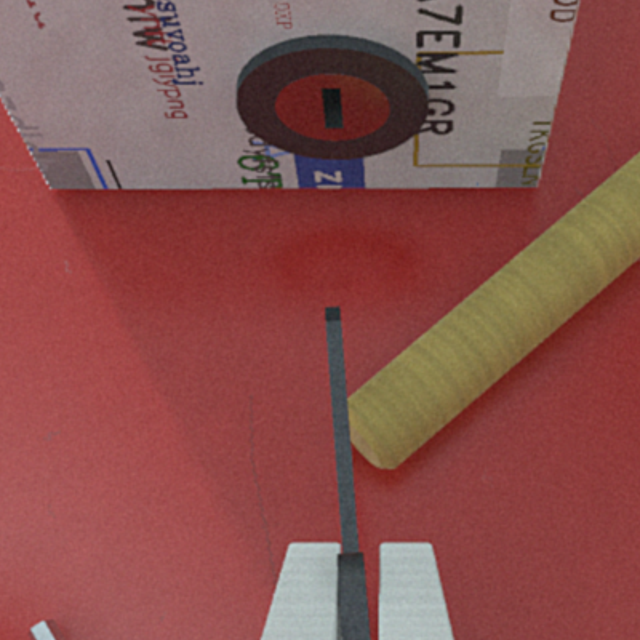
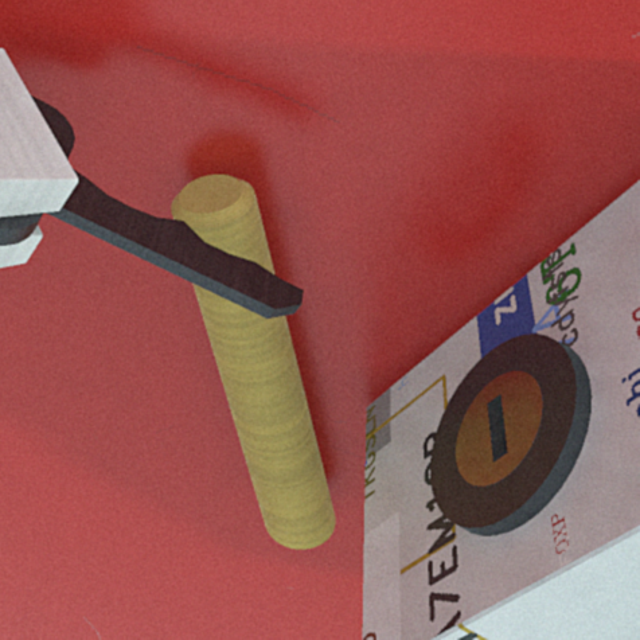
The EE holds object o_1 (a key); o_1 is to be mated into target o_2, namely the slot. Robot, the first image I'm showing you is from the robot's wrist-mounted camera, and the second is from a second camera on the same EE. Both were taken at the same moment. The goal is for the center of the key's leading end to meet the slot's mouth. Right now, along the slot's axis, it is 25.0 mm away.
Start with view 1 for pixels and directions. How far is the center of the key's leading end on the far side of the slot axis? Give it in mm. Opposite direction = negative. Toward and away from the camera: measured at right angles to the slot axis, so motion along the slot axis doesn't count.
+3.2
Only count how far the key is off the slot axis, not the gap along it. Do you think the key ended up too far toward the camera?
No
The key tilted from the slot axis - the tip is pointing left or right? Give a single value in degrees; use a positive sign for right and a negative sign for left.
-5
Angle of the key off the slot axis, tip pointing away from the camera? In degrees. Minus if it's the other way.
-1
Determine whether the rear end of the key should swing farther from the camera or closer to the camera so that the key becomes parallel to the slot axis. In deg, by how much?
closer, 1°
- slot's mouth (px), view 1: (332, 108)
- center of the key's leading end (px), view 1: (332, 310)
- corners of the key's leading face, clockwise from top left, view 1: (324, 307), (340, 305), (340, 313), (325, 314)
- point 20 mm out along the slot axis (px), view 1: (330, 259)
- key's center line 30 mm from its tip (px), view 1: (351, 555)
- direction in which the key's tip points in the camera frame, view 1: [-0.08, -0.97, 0.21]
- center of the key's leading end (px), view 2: (299, 302)
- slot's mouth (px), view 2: (497, 427)
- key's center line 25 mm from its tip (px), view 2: (101, 208)
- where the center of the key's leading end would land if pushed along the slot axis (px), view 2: (494, 406)
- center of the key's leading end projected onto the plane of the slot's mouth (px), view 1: (334, 123)
